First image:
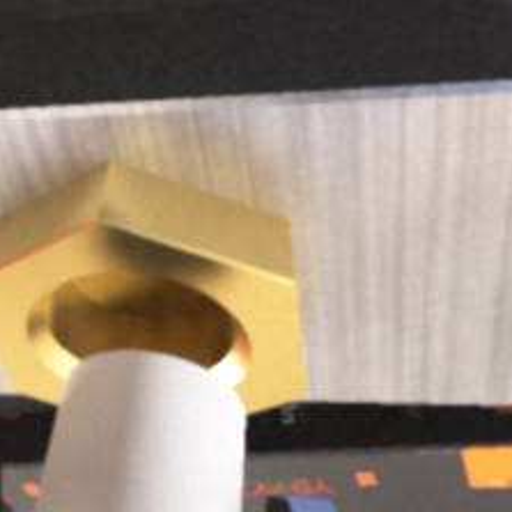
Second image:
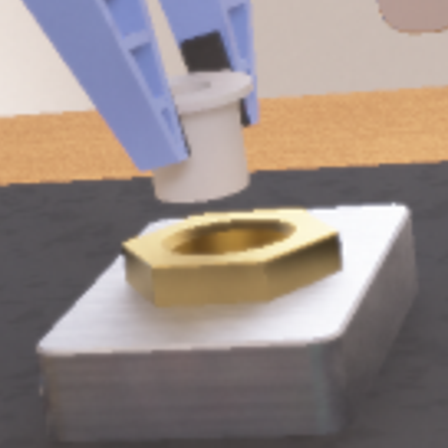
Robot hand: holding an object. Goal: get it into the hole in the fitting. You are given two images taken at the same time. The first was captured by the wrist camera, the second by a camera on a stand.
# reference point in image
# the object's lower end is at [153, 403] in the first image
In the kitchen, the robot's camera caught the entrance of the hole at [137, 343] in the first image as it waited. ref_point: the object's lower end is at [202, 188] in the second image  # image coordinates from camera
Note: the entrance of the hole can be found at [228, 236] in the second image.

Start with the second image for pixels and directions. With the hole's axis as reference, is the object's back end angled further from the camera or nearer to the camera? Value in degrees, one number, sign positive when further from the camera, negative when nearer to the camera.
-2.6
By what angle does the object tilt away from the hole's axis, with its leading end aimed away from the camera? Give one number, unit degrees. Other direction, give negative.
+2.6
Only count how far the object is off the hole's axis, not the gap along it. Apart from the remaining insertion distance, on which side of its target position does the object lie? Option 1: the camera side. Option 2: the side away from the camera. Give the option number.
2
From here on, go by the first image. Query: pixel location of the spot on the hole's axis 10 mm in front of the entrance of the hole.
[126, 427]
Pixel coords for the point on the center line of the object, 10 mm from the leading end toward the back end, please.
[138, 507]
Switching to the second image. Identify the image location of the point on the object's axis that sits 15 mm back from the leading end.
[192, 120]
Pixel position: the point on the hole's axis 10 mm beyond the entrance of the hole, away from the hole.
[222, 190]
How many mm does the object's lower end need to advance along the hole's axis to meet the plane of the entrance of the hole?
10.0 mm
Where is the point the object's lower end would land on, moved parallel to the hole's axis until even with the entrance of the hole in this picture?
[208, 233]
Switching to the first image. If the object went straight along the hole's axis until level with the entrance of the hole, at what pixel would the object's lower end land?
[161, 318]
